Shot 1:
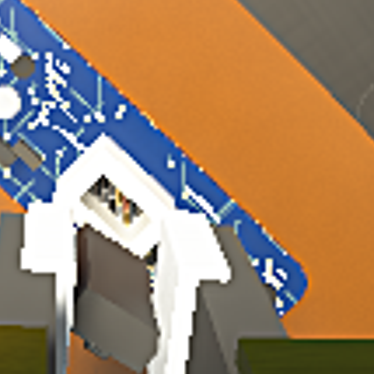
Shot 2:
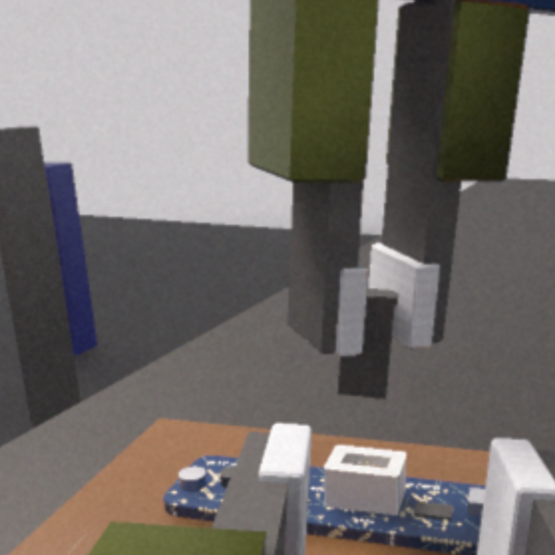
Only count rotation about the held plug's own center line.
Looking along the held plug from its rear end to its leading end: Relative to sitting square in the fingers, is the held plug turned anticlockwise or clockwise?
Clockwise

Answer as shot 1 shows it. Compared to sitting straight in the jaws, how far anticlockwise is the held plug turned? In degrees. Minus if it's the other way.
-31

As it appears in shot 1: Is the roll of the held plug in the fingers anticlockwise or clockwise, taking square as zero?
Clockwise
